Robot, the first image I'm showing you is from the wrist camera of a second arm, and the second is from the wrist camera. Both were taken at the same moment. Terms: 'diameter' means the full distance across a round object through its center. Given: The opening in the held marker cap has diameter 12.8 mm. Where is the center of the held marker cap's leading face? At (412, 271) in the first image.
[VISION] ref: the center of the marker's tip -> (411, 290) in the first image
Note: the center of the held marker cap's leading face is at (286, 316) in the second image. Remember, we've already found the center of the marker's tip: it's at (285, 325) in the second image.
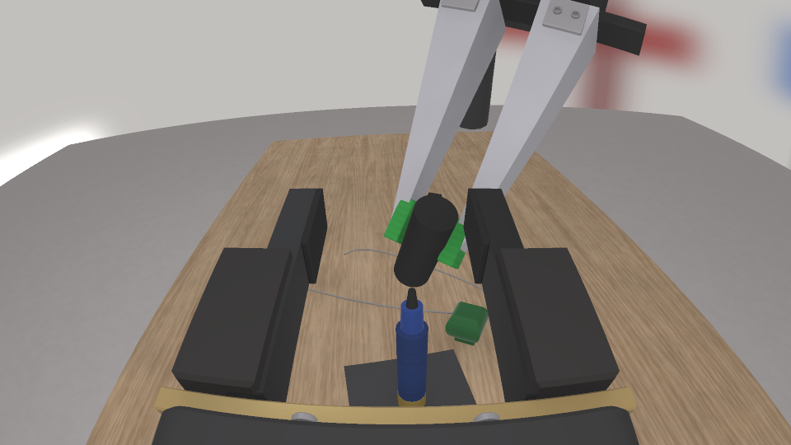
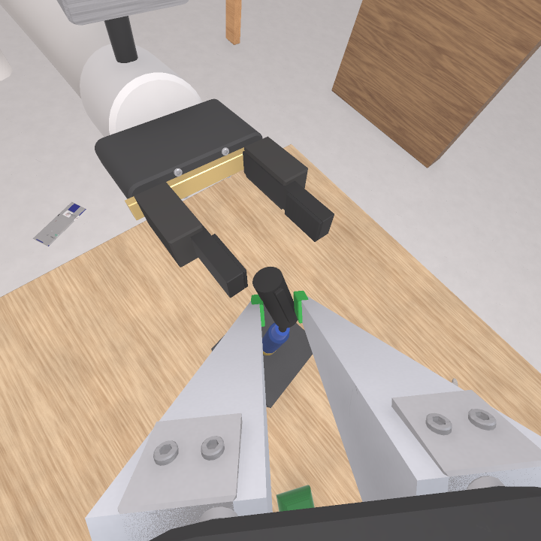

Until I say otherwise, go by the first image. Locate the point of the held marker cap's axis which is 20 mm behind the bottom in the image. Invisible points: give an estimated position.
(422, 246)

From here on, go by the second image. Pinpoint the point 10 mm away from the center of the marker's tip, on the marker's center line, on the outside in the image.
(288, 321)

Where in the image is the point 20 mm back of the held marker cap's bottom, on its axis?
(278, 300)

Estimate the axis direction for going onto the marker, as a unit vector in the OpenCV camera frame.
[-0.15, 0.42, 0.90]

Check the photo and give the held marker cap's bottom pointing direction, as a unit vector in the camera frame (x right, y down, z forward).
[0.28, 0.59, 0.76]

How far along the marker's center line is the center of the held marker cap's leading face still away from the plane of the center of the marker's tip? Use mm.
13.0 mm

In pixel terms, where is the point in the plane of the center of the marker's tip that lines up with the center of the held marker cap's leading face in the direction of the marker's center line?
(282, 321)

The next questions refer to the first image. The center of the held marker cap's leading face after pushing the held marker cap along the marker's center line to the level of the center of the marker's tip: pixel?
(412, 293)

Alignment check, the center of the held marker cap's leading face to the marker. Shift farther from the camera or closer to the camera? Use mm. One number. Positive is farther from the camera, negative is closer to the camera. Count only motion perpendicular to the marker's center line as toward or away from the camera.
3.0

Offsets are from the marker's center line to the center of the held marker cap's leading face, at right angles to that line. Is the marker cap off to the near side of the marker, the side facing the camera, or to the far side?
near

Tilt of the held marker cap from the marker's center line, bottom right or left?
left

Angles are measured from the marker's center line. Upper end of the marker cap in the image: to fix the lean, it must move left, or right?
left

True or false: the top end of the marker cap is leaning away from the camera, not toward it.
False
